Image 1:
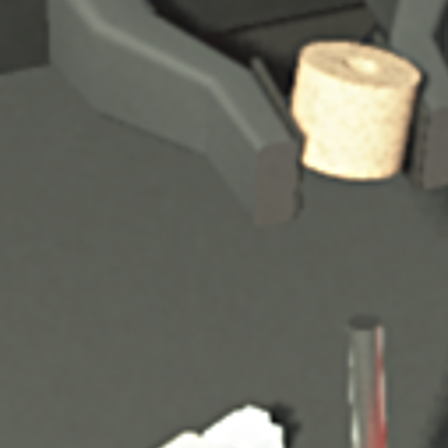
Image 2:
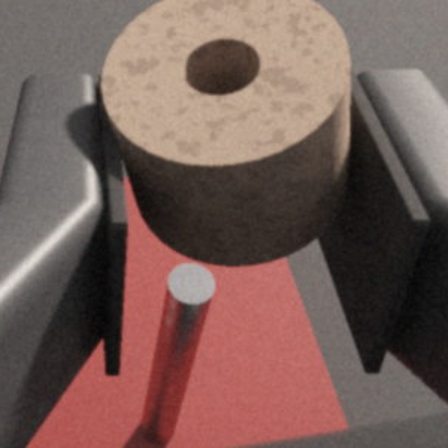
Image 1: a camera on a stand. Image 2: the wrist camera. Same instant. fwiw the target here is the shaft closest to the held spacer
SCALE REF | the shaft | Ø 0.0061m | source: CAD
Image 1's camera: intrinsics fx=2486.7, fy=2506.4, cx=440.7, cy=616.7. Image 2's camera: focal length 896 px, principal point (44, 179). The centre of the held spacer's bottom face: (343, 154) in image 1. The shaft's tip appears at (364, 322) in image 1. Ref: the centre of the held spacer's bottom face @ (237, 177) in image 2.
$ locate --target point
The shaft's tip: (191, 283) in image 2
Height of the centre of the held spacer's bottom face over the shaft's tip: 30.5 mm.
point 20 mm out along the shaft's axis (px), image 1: (360, 221)
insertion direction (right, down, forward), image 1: [0.02, 0.80, 0.59]
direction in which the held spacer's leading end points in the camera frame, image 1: [-0.20, 0.84, 0.51]
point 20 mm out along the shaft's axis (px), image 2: (212, 194)
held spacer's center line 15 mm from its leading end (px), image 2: (222, 75)
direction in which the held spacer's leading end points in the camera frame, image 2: [0.25, 0.58, 0.78]
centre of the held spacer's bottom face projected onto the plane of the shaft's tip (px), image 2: (199, 320)
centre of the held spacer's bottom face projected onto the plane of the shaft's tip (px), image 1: (350, 309)
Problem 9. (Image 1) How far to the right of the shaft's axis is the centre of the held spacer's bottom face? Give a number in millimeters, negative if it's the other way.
-2
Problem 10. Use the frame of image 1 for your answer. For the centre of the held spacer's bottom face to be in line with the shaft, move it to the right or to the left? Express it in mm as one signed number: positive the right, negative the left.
2
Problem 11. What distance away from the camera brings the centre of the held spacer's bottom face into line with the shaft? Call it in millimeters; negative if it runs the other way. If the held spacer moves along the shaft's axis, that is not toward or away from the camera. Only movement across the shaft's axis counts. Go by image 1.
-5
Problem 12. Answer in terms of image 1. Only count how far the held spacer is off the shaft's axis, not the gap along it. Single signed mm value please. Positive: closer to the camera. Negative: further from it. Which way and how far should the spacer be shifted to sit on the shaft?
5
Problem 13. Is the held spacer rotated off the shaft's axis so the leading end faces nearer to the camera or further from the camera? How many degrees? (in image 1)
nearer, 5°
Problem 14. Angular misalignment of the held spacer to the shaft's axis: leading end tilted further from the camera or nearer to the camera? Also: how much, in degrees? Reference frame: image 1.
nearer, 5°
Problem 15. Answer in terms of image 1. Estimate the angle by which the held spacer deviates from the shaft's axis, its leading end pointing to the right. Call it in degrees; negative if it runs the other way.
-13
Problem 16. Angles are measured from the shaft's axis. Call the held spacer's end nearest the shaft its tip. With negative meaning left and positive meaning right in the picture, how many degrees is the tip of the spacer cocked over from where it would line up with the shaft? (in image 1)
-13°
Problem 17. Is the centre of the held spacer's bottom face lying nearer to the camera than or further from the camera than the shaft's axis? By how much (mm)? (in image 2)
nearer, 5 mm
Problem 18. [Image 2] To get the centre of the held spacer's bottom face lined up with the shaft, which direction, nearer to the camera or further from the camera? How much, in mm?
further, 5 mm
